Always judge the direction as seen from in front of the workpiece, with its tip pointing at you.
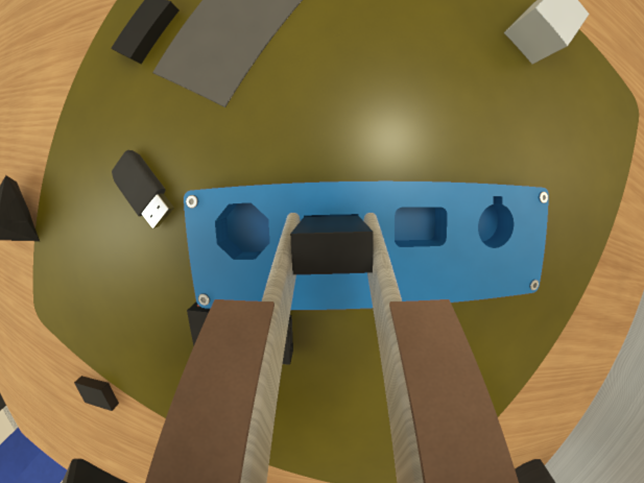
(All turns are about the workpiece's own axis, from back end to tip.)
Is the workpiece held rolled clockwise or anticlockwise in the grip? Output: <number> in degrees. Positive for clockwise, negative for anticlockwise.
2
